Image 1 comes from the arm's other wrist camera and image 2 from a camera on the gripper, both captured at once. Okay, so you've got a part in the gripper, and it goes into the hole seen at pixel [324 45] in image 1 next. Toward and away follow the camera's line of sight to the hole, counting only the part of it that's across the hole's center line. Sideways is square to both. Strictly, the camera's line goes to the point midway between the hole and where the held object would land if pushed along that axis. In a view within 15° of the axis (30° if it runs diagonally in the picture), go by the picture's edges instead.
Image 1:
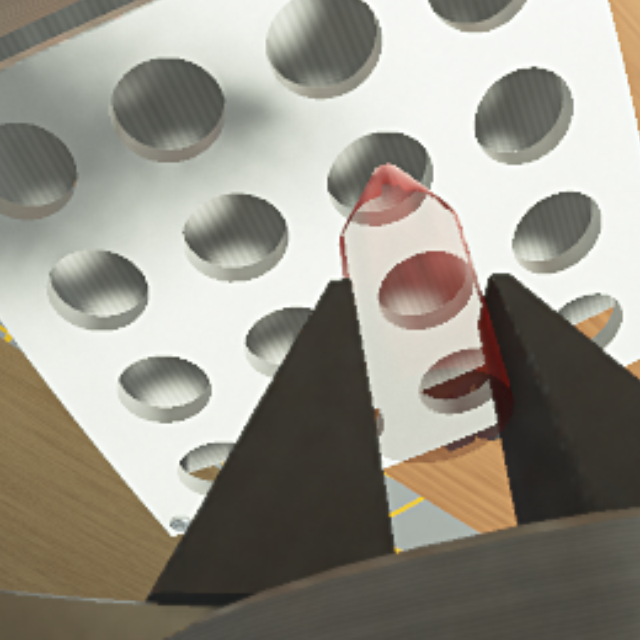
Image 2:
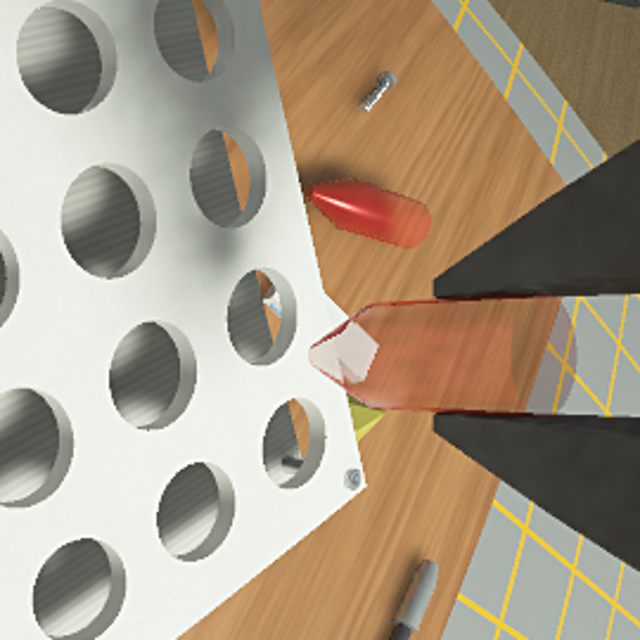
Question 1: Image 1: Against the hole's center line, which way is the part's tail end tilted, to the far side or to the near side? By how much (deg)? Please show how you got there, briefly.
If it were straight, the part would be seen about 32° from end-on
It's seen about 37° from end-on
Its tail end leans 37 - 32 = 5° to the far side, so its tip points to the near side
Final answer: Far side, 5°
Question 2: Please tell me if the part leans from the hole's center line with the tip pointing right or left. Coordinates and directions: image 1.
Right
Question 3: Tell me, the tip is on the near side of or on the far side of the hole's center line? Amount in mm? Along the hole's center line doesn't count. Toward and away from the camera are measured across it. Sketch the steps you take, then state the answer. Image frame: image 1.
Image 1: tip at (386, 175), hole at (324, 45)
Image 2: tip at (316, 355), hole at (263, 317)
Let g be the gap along the axis, d the offset away from image 1's camera, and s the offset to the right in image 1
s ≈ 0.7 mm
In image 1 it looks 23.7 mm out along the axis: 0.39 g + 0.92 d - 0.01 s = 23.7
In image 2 it looks 10.5 mm out along the axis: 0.7 g - 0.65 d + 0.3 s = 10.5
Solving: g = 27.7 mm, d = 14.0 mm
Final answer: Far side, 14.0 mm
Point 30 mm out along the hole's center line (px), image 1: (354, 113)
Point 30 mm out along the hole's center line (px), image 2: (369, 324)
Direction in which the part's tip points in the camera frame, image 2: [-0.68, 0.00, 0.73]
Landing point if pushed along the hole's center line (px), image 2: (219, 345)
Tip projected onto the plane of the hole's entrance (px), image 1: (355, 105)
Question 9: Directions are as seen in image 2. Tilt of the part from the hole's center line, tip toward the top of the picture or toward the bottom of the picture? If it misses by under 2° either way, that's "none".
Down
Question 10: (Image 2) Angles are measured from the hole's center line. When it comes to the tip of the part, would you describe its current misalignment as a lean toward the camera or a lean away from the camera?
Away
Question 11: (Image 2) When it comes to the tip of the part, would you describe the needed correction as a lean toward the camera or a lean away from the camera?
Toward
